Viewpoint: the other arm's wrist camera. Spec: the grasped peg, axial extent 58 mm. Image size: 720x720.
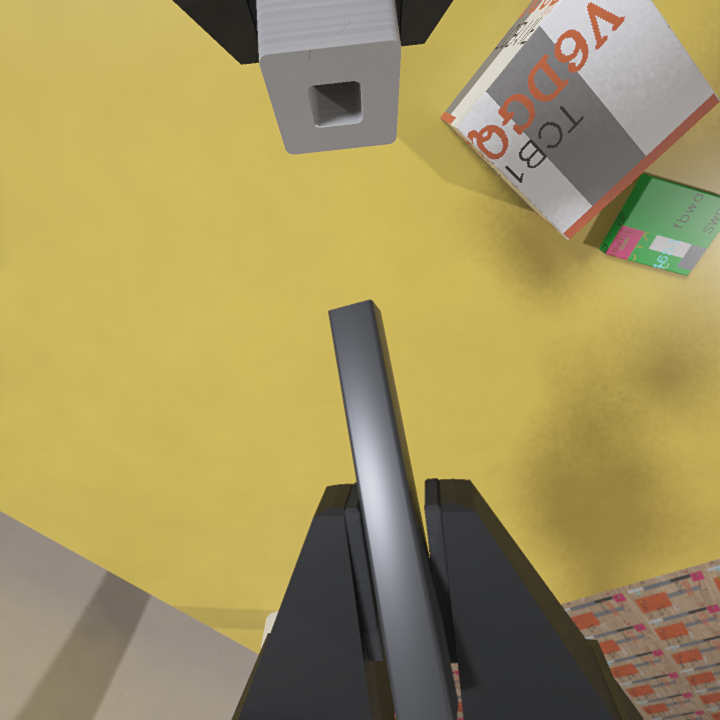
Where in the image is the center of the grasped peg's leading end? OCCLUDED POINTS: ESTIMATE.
(355, 311)

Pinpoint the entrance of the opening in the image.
(336, 105)

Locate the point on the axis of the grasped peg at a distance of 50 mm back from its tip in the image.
(417, 649)

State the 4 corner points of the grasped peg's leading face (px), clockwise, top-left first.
(326, 310), (371, 298), (381, 312), (340, 323)

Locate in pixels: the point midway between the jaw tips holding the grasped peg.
(393, 492)

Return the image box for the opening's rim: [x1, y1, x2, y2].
[306, 81, 362, 127]

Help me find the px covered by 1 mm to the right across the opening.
6.1

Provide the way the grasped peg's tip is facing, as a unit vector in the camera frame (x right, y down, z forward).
[-0.17, -0.96, 0.23]

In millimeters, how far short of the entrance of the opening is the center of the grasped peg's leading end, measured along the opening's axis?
33 mm

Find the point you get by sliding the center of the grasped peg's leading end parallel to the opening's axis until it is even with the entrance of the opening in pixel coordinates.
(339, 140)

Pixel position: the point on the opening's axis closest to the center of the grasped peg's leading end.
(353, 294)

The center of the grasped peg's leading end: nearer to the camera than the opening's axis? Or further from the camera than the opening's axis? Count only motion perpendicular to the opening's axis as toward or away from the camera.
Further

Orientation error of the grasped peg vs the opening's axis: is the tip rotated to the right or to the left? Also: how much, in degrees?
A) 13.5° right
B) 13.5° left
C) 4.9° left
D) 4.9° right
C

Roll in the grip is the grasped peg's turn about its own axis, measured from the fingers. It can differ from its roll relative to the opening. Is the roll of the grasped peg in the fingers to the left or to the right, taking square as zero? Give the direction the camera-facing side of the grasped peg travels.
Left

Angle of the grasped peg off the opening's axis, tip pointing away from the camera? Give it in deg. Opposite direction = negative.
+0.7

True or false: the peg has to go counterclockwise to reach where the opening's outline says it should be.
False.

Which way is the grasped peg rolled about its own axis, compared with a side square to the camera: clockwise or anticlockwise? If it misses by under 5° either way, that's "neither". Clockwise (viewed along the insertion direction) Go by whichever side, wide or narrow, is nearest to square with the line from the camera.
Anticlockwise
